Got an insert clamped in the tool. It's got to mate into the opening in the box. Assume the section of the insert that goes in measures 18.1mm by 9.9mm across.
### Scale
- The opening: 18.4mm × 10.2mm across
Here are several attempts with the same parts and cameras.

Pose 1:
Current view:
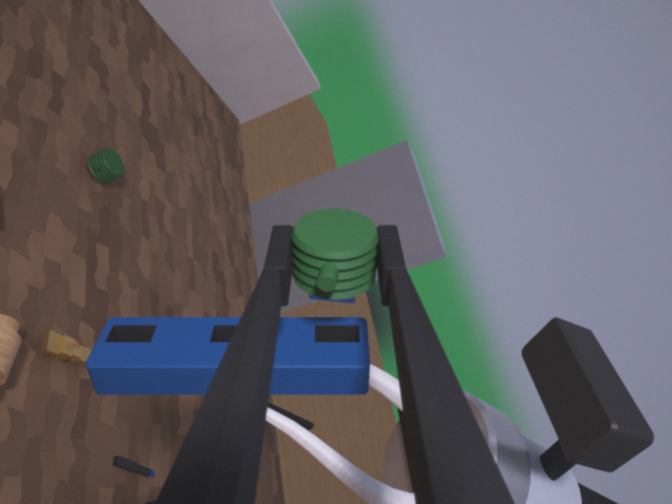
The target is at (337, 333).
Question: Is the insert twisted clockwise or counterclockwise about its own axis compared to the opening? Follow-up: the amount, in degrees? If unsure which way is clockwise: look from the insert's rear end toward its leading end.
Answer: clockwise, 7°
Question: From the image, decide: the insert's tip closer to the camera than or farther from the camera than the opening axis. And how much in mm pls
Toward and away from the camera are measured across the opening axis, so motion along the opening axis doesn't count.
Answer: farther, 3 mm
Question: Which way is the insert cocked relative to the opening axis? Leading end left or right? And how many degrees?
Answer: left, 1°
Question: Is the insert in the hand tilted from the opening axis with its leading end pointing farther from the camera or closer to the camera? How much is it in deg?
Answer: 0°
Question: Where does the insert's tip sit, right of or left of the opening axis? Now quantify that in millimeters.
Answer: left, 1 mm

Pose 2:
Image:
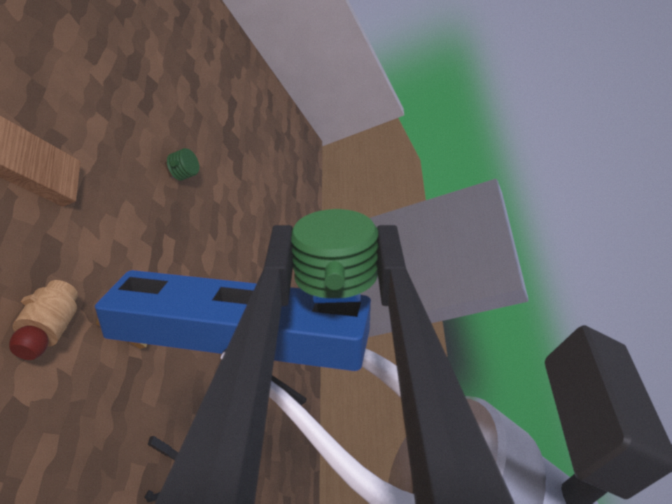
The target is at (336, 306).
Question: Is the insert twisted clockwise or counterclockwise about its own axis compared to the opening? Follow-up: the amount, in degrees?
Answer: counterclockwise, 11°
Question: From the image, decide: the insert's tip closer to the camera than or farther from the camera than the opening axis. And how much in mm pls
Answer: closer, 2 mm
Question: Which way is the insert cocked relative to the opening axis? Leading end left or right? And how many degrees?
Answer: right, 2°
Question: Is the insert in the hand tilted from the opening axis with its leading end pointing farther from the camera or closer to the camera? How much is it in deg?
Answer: farther, 2°
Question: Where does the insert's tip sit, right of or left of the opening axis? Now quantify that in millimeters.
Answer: 0 mm

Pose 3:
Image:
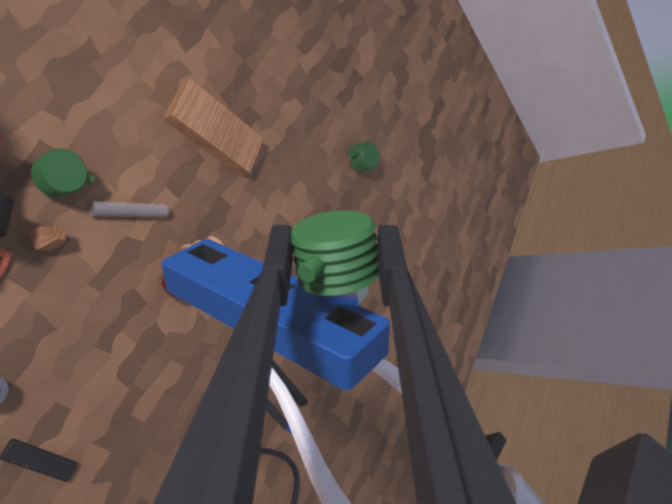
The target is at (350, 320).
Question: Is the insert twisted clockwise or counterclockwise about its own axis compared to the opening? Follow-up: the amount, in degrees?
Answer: counterclockwise, 13°
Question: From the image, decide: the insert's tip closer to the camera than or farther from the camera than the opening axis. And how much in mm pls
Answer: farther, 4 mm
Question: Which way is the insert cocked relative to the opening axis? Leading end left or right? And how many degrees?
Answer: right, 8°
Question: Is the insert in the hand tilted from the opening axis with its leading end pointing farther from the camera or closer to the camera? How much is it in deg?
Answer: closer, 5°
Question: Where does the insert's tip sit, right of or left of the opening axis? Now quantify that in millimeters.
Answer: left, 3 mm

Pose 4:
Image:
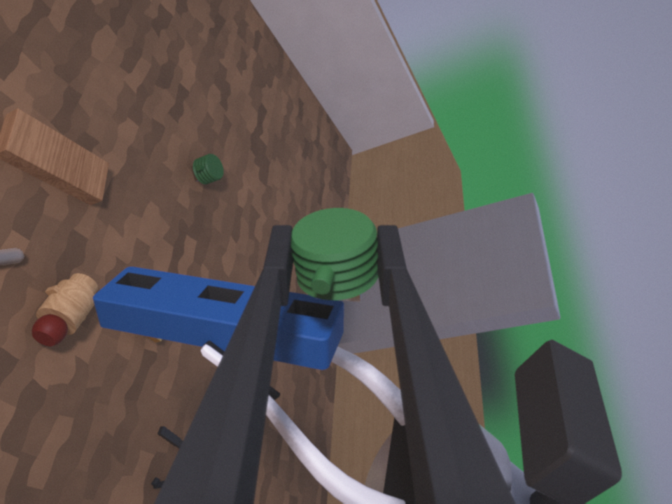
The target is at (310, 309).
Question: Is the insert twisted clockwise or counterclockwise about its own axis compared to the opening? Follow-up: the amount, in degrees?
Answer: counterclockwise, 3°
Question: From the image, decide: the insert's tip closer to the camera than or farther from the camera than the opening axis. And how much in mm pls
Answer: closer, 12 mm
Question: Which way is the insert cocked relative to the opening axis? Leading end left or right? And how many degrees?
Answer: right, 6°
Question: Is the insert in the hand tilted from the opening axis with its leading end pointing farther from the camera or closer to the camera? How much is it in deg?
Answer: farther, 7°
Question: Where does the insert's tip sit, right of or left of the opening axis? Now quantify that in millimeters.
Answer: right, 12 mm

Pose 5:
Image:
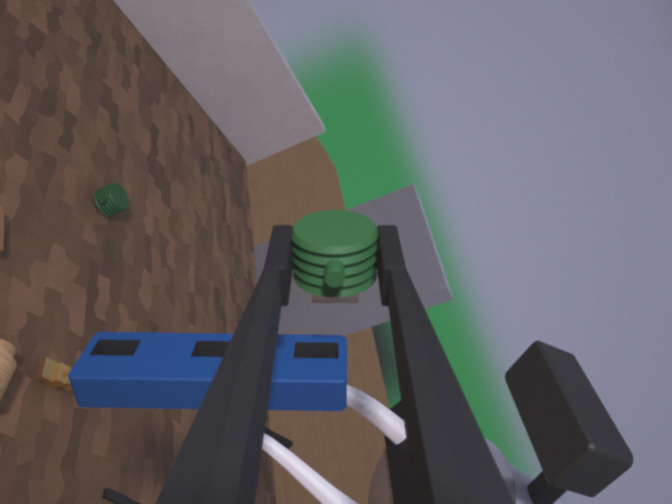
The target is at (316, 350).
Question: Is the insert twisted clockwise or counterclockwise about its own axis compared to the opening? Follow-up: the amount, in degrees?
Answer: counterclockwise, 1°
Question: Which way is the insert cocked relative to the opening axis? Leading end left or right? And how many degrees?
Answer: right, 1°
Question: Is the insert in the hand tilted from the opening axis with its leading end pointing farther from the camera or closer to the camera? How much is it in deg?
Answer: 0°
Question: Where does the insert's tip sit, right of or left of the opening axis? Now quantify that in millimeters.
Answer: right, 8 mm

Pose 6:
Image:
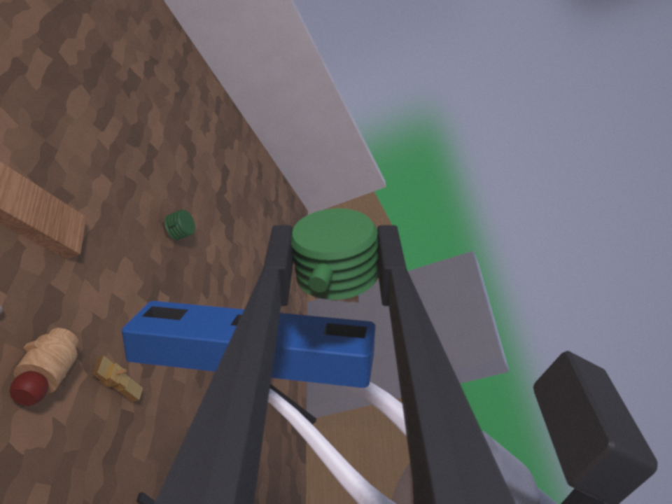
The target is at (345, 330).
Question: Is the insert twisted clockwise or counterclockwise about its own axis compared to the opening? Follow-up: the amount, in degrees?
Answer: clockwise, 7°
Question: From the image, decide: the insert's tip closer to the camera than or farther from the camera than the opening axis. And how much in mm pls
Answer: closer, 17 mm
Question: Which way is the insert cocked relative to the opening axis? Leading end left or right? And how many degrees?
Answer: right, 6°
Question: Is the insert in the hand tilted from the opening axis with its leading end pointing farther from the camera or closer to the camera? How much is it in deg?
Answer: farther, 13°
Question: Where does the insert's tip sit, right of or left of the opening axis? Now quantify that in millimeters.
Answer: left, 3 mm

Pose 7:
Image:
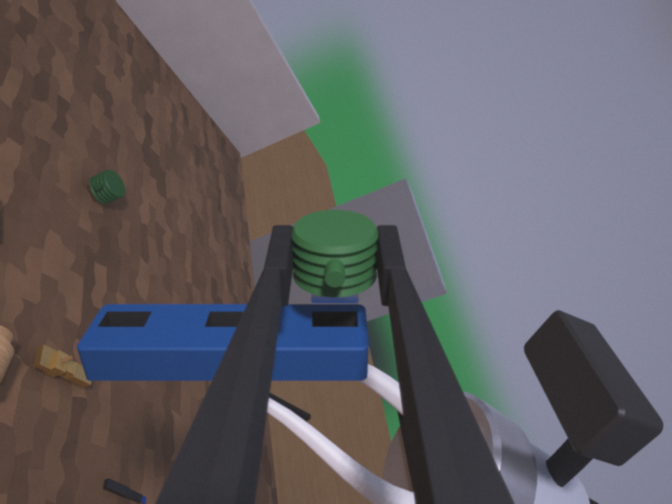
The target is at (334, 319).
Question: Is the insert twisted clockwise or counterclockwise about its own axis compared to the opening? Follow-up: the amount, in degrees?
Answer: 0°
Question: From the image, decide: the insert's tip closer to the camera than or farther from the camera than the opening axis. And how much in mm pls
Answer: 0 mm
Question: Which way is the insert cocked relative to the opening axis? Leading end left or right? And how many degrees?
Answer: 0°
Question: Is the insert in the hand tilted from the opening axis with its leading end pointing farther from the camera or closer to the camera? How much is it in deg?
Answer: 0°
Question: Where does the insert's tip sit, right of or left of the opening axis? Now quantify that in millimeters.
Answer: 0 mm

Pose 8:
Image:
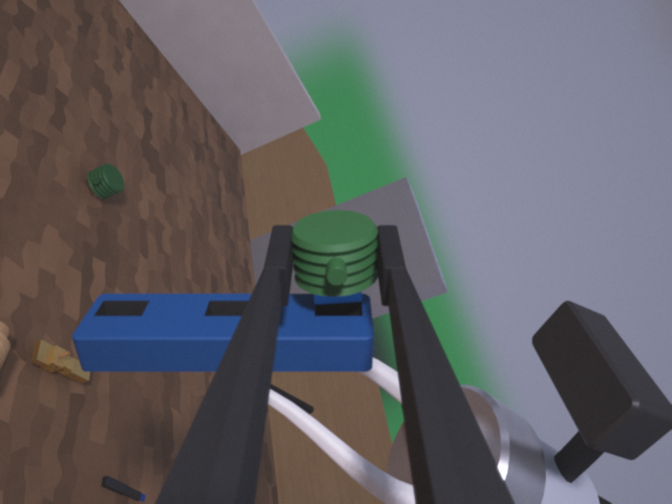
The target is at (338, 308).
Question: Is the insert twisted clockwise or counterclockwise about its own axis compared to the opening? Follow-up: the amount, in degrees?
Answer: counterclockwise, 2°
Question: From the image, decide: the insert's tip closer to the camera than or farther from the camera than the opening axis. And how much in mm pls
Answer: farther, 3 mm
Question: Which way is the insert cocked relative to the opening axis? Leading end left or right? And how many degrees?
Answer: right, 3°
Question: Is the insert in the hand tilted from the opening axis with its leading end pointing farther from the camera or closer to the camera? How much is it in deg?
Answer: closer, 2°
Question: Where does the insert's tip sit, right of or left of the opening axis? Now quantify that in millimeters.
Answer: 0 mm
